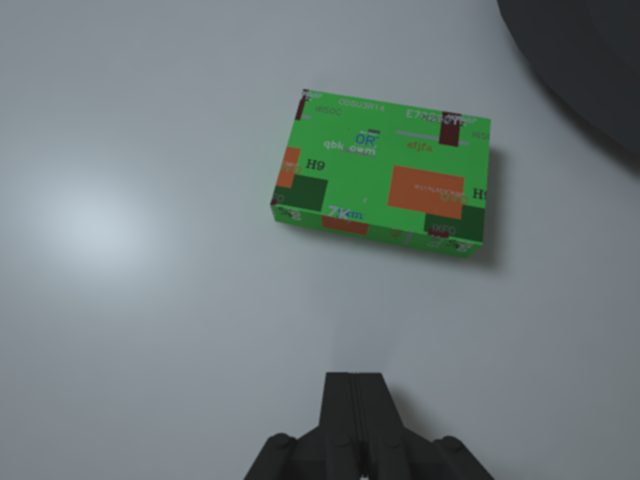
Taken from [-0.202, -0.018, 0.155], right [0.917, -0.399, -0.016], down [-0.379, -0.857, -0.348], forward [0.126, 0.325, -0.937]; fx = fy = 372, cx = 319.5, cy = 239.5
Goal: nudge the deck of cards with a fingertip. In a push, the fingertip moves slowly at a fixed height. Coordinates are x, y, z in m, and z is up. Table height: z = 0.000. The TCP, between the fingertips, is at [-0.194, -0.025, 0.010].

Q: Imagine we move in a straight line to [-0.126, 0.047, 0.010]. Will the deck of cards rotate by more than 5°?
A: Yes.

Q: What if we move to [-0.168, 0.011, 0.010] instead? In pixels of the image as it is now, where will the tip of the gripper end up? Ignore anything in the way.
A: [374, 271]
